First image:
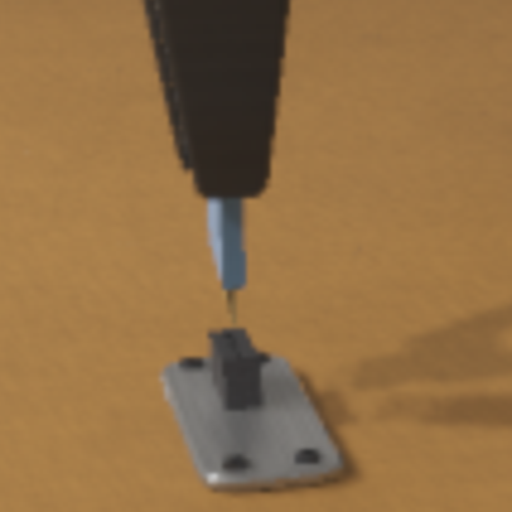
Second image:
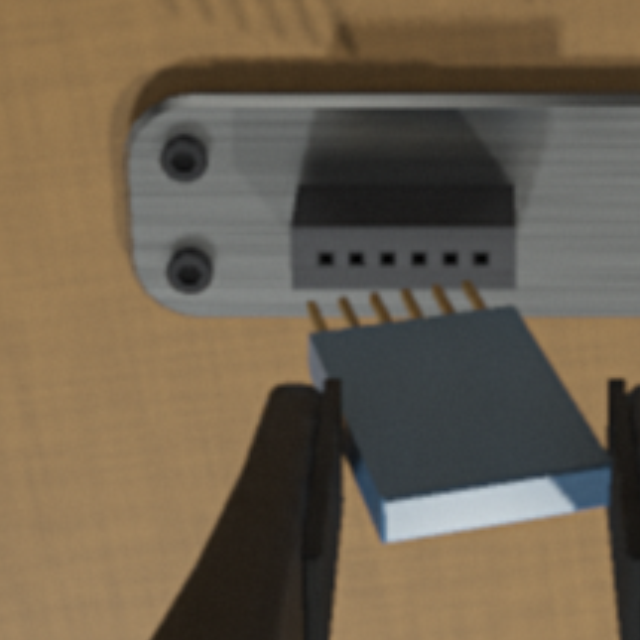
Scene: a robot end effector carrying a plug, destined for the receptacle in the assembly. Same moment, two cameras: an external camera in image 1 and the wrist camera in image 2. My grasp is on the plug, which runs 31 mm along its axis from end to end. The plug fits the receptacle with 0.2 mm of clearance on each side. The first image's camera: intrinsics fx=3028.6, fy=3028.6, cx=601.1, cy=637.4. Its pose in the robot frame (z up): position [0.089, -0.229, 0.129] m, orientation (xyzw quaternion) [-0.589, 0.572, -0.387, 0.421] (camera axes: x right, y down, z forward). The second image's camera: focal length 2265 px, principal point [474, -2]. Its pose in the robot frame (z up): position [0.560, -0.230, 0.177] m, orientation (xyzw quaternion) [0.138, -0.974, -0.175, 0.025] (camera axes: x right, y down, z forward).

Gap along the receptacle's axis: 5.9 mm
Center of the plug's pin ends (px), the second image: [389, 294]
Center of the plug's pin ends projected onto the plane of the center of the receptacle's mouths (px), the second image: [391, 260]
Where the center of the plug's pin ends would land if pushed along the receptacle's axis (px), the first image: [232, 342]
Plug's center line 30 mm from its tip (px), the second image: [496, 498]
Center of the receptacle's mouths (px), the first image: [233, 343]
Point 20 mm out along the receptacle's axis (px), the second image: [395, 383]

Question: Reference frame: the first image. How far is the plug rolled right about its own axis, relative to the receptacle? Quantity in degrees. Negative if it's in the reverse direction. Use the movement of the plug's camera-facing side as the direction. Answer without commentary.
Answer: 0
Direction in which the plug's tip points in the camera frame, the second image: [-0.27, -0.34, 0.90]
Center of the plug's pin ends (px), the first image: [229, 304]
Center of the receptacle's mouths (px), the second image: [403, 259]

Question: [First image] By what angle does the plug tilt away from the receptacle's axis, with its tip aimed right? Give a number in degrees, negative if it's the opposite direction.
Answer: -1
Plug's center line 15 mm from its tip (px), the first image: [225, 218]

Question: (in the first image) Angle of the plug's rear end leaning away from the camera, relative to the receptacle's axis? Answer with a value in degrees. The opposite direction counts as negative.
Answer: -16

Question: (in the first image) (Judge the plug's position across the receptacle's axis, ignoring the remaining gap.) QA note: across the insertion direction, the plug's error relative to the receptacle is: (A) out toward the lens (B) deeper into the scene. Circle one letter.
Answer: B
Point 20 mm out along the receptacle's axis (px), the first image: [224, 216]
